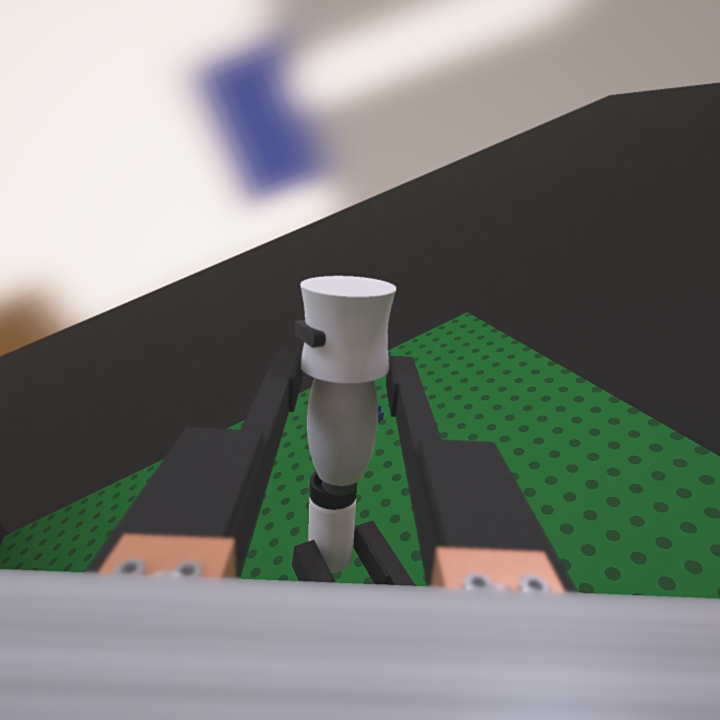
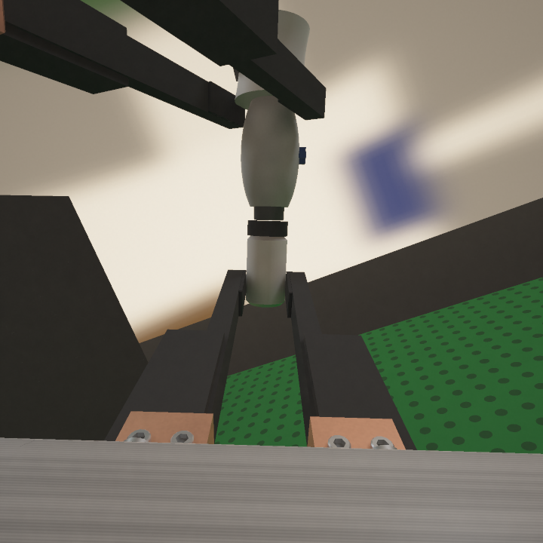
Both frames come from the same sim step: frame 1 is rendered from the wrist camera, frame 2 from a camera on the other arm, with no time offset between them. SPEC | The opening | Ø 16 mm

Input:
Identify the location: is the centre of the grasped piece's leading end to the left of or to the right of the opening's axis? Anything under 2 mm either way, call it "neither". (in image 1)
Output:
Right
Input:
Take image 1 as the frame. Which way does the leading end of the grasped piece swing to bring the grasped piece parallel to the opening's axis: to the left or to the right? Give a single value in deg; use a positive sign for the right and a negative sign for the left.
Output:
0
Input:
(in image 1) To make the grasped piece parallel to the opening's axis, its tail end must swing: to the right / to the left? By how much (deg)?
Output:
0 degrees
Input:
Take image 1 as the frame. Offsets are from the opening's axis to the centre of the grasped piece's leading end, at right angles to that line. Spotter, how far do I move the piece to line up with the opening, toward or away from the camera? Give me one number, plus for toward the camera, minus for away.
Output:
-3.7 mm
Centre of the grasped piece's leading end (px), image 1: x=339, y=485
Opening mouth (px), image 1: x=333, y=480
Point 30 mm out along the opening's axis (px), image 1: x=336, y=413
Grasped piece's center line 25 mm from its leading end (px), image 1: x=342, y=429
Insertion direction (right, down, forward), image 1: [-0.06, 0.93, 0.35]
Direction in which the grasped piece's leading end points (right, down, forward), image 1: [-0.05, 0.93, 0.37]
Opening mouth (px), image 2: x=267, y=220
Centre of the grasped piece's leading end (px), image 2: x=268, y=220
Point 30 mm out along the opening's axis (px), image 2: x=269, y=155
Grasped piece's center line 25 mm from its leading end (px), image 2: x=269, y=164
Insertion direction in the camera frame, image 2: [-0.03, 0.99, 0.15]
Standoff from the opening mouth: 0.3 mm
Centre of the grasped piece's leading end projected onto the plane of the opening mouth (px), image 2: x=268, y=220
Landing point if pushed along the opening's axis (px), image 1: x=339, y=485
